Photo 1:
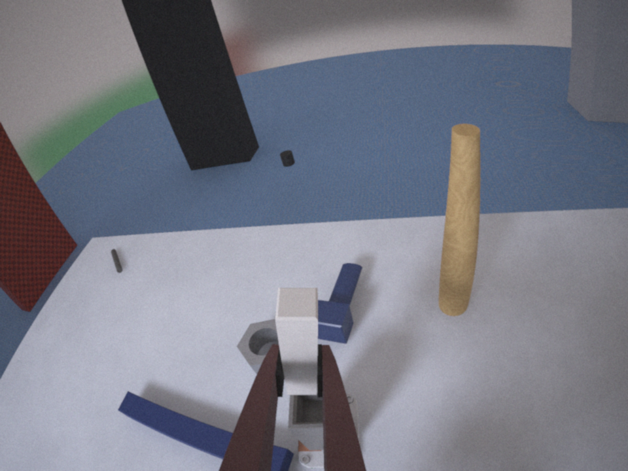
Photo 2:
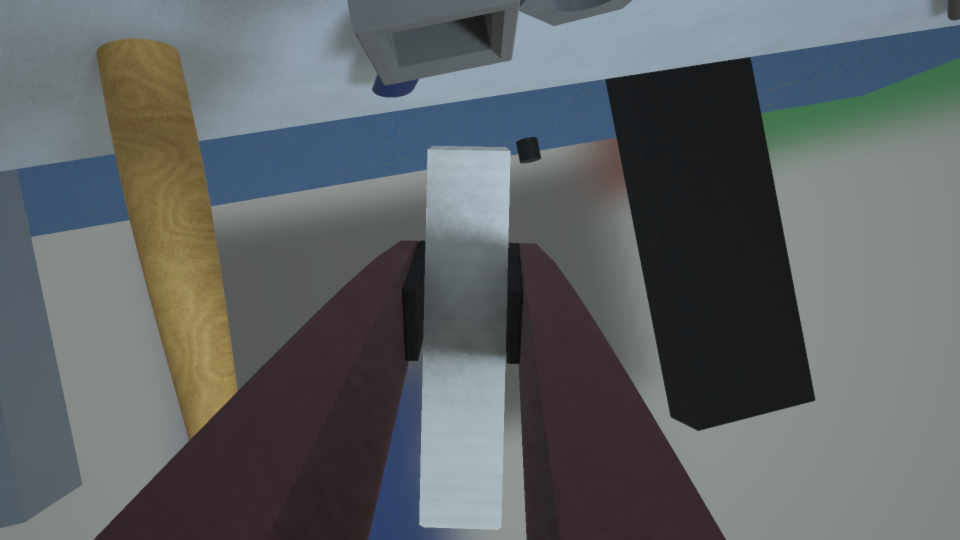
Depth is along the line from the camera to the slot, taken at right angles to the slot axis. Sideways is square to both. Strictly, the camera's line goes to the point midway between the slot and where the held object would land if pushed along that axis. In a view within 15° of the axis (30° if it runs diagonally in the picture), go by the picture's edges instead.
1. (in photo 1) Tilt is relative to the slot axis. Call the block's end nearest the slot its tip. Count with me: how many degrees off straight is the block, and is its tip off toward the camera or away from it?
6 degrees, away from the camera.
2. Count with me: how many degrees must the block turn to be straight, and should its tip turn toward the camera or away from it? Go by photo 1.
6 degrees, toward the camera.
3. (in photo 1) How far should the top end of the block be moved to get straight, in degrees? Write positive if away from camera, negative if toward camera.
+6°
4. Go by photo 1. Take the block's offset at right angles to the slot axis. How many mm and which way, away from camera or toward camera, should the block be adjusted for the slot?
6.2 mm toward the camera.
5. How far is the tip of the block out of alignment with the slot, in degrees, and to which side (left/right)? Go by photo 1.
11 degrees, left
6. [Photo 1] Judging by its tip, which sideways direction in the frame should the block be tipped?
Right
